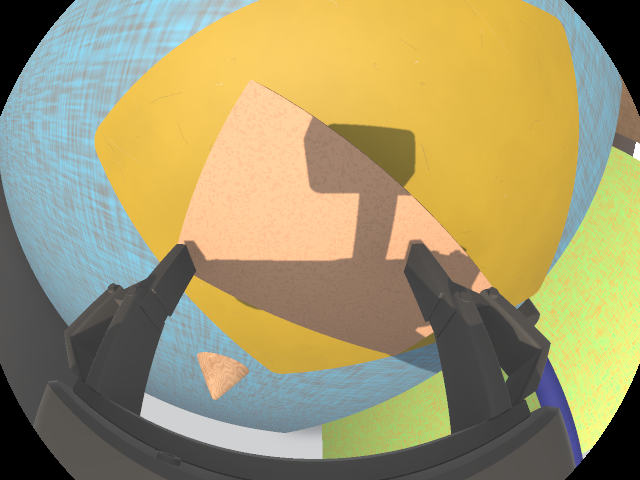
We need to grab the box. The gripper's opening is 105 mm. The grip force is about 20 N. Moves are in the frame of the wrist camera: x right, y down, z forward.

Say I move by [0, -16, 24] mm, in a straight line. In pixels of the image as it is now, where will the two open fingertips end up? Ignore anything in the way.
[213, 228] and [390, 227]

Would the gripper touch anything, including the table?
Yes

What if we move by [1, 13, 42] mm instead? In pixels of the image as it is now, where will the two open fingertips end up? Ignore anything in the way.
[227, 272] and [383, 273]

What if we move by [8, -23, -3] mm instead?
[202, 209] and [425, 208]

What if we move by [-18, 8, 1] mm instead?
[168, 271] and [371, 275]

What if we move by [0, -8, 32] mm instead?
[218, 242] and [386, 241]
